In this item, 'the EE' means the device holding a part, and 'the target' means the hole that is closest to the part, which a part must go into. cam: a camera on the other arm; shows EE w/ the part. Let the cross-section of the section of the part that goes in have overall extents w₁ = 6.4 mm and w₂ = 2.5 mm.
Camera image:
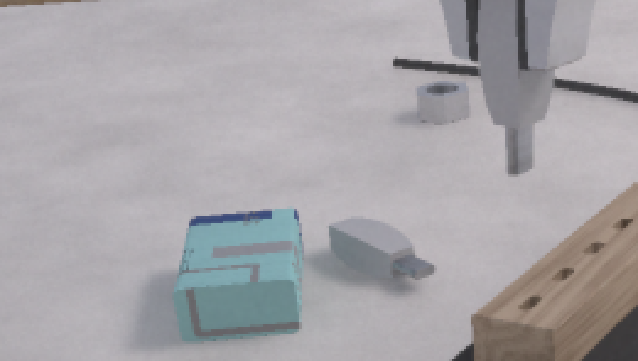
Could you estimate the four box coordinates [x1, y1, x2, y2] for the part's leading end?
[507, 166, 534, 175]
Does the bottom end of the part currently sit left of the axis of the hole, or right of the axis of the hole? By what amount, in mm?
Left, 1 mm
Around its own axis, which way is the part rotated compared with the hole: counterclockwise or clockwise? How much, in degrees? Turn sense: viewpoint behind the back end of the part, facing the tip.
Can't tell exactly from this view: somewhere between 30° clockwise and 3° counterclockwise. I'd look again from closer, or from another side.
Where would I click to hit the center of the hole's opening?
[530, 303]
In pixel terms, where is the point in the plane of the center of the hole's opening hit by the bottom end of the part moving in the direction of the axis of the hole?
[526, 306]
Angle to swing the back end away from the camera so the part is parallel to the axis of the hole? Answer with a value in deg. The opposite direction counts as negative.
-2
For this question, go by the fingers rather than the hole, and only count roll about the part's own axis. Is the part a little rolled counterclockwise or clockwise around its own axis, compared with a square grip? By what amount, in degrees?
Hard to tell from this view: somewhere between 6° clockwise and 28° counterclockwise. I'd look again from closer, or from another side.
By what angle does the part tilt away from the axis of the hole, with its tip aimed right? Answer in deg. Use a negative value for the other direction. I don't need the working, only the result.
-1
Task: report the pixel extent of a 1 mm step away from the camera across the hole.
2.2
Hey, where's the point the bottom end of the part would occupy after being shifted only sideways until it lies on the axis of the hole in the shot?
[524, 167]
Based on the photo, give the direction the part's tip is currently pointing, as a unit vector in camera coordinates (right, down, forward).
[0.06, 0.85, 0.52]
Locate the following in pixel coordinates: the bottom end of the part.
[520, 170]
